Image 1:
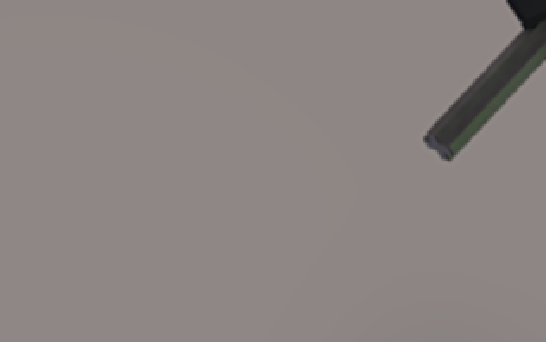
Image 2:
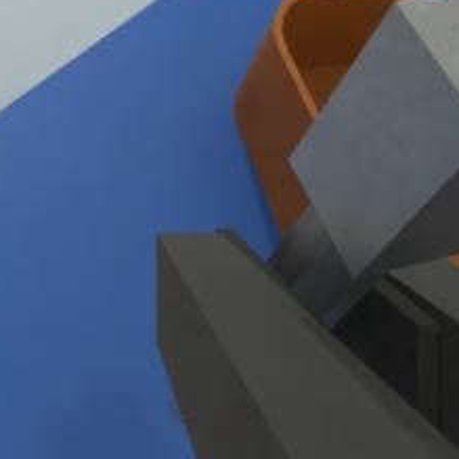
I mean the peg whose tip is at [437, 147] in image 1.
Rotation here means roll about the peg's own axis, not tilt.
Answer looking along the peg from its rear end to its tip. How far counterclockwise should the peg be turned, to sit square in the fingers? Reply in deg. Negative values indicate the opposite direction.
-12
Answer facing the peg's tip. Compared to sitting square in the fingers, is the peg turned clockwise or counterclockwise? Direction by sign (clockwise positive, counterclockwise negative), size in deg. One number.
12
